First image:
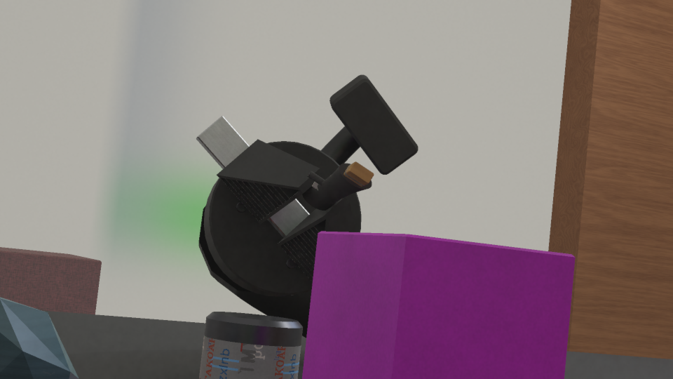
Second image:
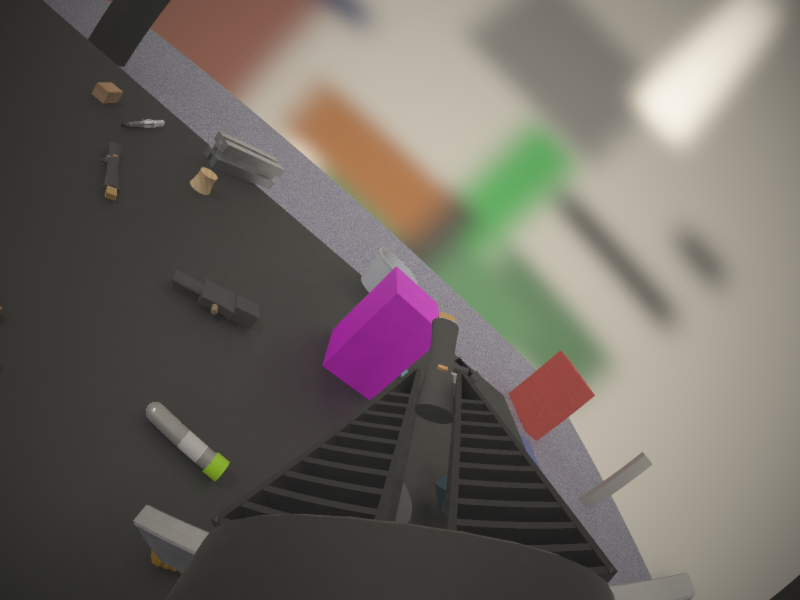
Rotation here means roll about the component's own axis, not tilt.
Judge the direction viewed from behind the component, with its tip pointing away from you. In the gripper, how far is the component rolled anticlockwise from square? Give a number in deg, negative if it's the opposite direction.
-16
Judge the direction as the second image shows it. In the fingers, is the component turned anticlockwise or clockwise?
clockwise
